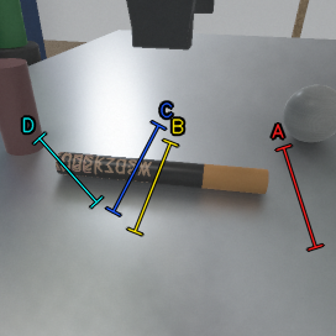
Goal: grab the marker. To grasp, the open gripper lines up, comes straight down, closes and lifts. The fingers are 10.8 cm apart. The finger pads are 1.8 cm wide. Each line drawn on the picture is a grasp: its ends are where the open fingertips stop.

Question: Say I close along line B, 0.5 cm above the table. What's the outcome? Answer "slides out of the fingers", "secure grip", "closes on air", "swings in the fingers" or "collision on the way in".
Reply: secure grip
